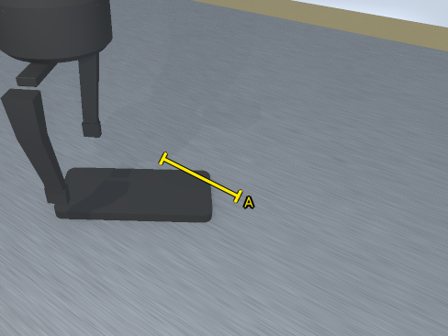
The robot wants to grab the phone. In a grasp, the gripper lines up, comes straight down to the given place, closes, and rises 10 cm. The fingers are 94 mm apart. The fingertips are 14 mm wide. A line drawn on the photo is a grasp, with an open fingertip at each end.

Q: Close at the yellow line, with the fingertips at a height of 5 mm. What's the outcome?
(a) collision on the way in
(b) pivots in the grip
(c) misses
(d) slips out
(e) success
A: d
